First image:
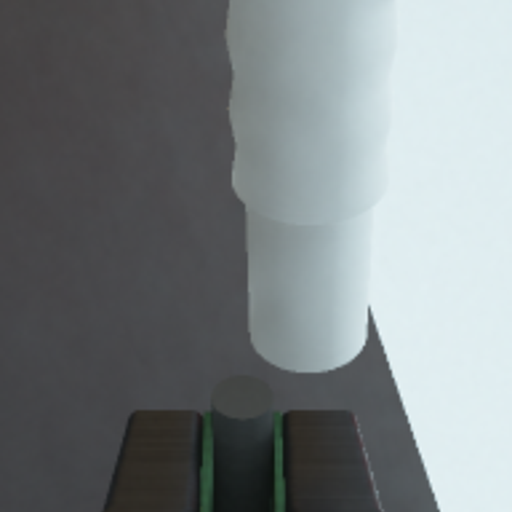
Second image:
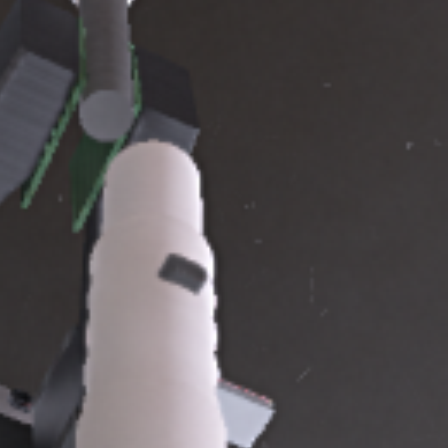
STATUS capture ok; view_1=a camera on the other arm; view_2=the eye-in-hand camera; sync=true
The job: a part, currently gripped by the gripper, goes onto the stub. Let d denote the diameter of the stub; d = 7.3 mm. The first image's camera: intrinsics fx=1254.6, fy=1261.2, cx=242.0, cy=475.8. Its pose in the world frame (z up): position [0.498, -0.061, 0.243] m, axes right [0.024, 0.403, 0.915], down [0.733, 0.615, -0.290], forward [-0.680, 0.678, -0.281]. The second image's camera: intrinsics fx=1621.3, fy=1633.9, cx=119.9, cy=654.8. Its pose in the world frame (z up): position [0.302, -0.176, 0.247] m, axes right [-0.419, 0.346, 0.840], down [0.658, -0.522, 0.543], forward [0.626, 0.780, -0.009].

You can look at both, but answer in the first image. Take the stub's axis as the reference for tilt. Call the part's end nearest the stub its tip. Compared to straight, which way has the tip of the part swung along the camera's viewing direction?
Away from the camera

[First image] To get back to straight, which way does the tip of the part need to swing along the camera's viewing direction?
Toward the camera

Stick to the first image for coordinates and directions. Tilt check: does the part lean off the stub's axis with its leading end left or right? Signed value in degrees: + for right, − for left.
1.6
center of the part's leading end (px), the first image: [308, 334]
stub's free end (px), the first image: [242, 396]
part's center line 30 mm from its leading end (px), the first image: [311, 87]
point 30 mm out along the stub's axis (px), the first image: [242, 173]
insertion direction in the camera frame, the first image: [0.00, 0.68, 0.73]
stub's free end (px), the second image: [106, 115]
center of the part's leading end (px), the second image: [152, 184]
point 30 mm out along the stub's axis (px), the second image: [110, 229]
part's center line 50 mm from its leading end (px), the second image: [150, 414]
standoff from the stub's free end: 11 mm
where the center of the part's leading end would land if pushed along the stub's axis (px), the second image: [149, 146]
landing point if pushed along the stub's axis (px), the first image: [304, 405]

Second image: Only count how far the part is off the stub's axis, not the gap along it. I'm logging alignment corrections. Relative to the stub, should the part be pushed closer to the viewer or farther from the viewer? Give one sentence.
It should be pushed closer to the viewer.
